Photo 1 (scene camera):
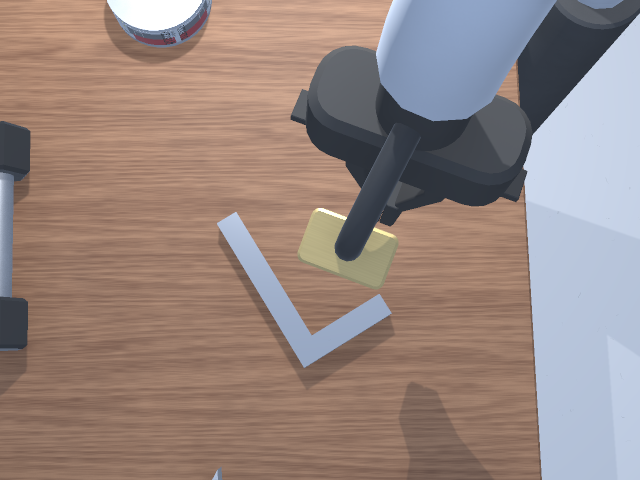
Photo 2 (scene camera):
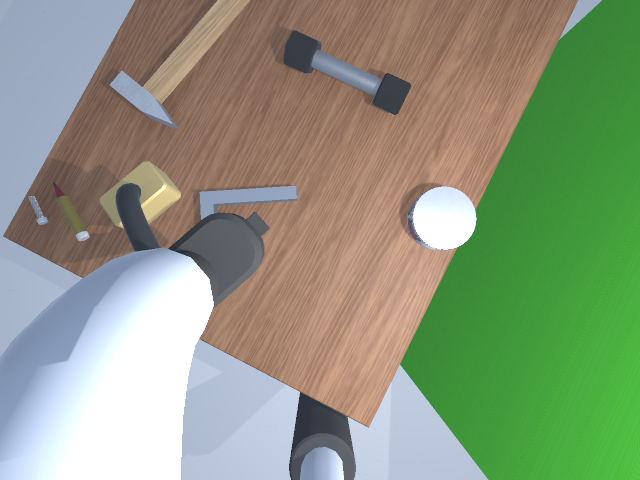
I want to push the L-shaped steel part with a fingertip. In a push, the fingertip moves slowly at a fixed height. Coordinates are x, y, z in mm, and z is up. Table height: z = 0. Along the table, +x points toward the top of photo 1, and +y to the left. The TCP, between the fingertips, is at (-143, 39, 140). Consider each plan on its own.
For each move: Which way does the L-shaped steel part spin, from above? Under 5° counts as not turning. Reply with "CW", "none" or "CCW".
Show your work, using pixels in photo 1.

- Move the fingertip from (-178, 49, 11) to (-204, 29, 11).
Center of mass: (295, 301)
Path: (358, 282) to (384, 314)
Looking along the push, its line passes 49 mm left of the center of mass.
Pushing on the left turns it clockwise.
Answer: CW

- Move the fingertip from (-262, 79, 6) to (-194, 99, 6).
Center of mass: (295, 301)
Path: (322, 388) to (297, 303)
The line of the push goes through the center of mass.
That leaves almost no lever to turn it.
Answer: none

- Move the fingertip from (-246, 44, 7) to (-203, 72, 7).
Center of mass: (295, 301)
Path: (365, 368) to (330, 313)
Looking along the push, its line passes 17 mm right of the center of mass.
Pushing on the right turns it counterclockwise.
Answer: CCW

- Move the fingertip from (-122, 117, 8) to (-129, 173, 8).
Center of mass: (295, 301)
Path: (276, 214) to (206, 224)
Looking along the push, its line passes 73 mm right of the center of mass.
Pushing on the right turns it counterclockwise.
Answer: CCW

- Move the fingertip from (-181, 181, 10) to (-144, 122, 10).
Center of mass: (295, 301)
Path: (194, 286) to (268, 241)
Looking along the push, its line passes 53 mm left of the center of mass.
Pushing on the left turns it clockwise.
Answer: CW
